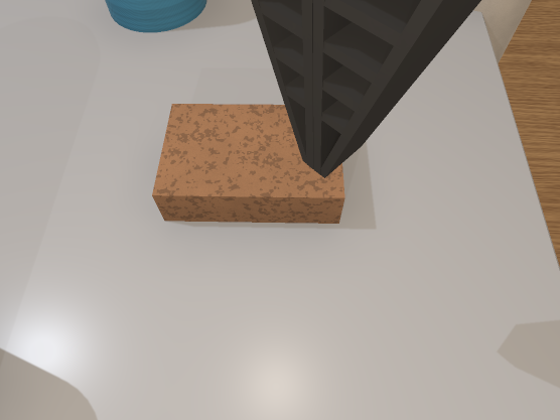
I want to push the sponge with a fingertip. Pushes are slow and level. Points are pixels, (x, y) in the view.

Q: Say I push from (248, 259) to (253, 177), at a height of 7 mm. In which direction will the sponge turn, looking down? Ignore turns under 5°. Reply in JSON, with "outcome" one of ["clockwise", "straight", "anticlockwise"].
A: {"outcome": "straight"}
